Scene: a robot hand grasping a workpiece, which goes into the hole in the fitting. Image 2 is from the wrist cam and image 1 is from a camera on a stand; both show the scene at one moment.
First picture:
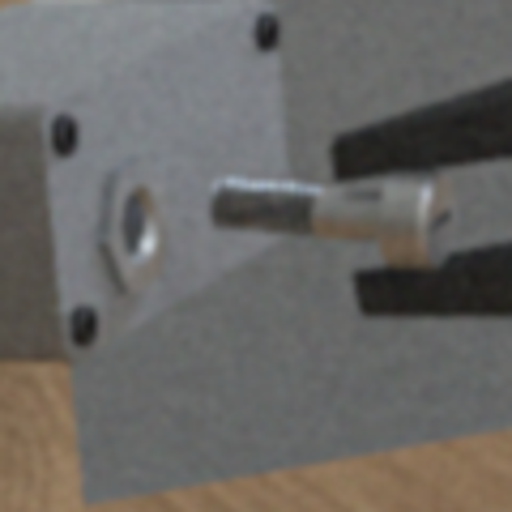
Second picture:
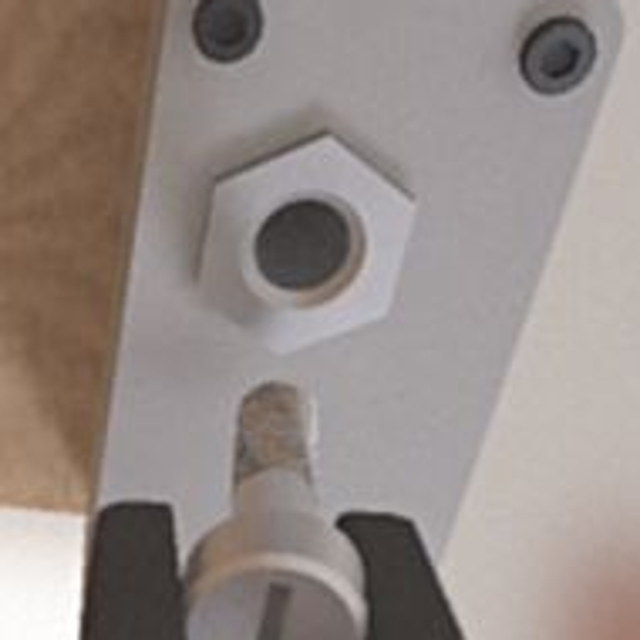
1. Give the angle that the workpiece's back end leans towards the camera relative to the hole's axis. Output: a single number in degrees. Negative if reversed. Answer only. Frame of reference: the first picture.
-2.1
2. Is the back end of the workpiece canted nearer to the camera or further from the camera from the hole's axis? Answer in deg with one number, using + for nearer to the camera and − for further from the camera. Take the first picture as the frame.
-2.1
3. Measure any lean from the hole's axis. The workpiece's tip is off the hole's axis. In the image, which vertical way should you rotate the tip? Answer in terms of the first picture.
Down
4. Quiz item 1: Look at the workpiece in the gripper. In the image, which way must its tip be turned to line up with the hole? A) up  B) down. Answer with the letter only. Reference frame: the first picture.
B
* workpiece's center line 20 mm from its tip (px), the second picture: [273, 523]
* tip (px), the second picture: [276, 413]
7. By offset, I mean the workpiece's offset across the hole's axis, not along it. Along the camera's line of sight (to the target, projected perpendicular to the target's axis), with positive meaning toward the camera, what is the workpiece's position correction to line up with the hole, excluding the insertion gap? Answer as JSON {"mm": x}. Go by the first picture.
{"mm": 14}
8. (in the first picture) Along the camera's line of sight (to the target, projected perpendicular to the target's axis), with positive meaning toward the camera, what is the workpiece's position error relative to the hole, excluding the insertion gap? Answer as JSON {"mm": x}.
{"mm": -14}
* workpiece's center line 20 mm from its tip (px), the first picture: [338, 213]
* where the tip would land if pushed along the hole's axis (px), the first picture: [177, 203]
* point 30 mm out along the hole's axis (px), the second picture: [331, 399]
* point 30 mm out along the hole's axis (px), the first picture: [321, 226]
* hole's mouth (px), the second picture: [302, 251]
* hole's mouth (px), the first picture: [139, 224]
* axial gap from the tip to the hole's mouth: 7 mm
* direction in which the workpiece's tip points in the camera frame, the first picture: [-0.87, -0.09, 0.48]
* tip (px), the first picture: [217, 204]
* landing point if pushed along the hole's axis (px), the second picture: [272, 381]
